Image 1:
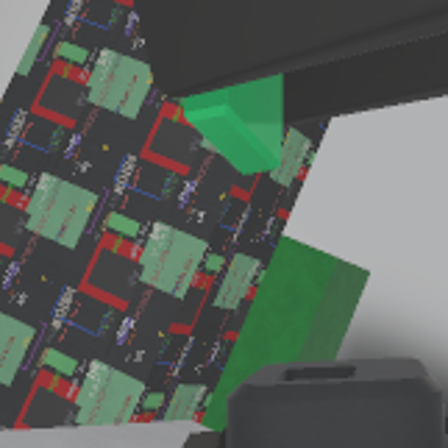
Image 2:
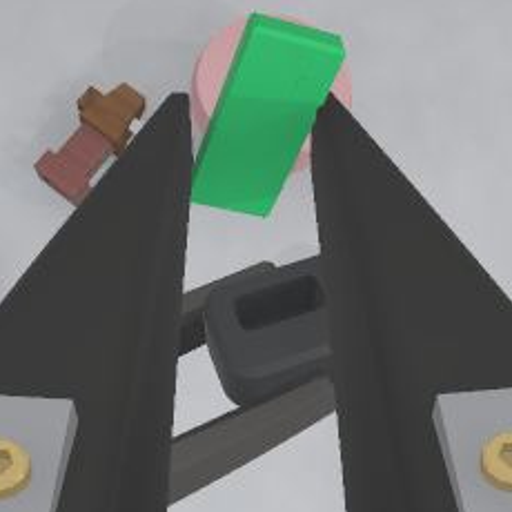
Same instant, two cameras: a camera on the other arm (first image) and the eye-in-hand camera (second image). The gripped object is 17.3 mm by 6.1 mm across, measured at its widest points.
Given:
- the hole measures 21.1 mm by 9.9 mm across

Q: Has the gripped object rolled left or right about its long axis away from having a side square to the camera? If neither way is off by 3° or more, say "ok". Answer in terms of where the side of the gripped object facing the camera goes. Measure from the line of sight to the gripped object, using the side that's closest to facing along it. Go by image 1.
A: left

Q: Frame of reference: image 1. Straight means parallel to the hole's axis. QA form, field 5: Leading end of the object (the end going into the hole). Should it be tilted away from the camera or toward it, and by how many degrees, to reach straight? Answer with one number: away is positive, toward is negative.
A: 20°

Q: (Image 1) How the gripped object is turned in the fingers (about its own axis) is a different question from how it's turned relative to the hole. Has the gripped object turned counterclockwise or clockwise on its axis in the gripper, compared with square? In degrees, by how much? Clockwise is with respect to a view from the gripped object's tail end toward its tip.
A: counterclockwise, 3°

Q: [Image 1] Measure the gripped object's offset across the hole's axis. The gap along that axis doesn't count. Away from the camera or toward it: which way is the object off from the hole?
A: toward

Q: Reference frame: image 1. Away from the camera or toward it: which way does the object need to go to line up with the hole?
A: away

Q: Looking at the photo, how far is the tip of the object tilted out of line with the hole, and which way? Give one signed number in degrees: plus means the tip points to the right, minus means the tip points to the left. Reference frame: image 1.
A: -2°

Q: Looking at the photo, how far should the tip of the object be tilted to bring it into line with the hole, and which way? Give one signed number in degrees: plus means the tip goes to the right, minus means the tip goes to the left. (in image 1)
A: 2°

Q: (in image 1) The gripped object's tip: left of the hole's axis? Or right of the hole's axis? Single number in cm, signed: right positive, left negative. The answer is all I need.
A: -1.03

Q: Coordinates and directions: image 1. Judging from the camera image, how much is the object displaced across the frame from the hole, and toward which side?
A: 10.3 mm toward the left

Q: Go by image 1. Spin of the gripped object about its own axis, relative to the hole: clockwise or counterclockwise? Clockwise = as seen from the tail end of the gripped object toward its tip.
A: clockwise

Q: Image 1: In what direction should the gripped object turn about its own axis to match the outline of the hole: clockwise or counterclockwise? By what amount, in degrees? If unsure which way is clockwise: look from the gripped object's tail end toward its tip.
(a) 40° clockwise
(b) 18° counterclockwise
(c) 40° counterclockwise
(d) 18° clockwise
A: b
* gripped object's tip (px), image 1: (234, 146)
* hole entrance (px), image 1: (317, 372)
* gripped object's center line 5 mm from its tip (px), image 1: (235, 112)
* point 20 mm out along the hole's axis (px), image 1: (314, 218)
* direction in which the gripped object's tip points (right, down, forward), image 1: [0.05, 0.84, -0.54]
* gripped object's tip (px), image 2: (226, 202)
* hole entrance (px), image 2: (279, 302)
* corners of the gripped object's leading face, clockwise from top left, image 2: (188, 186), (262, 201), (264, 218), (187, 203)
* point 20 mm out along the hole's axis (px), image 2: (281, 251)
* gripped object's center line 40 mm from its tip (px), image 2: (294, 42)
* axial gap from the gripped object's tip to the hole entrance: 2.89 cm
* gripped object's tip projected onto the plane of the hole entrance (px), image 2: (230, 280)
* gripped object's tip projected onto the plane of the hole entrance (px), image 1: (235, 381)

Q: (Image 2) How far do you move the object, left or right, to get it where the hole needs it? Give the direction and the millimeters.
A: 11.3 mm right

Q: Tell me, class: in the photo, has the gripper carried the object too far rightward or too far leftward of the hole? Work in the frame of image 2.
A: It has carried it too far leftward.
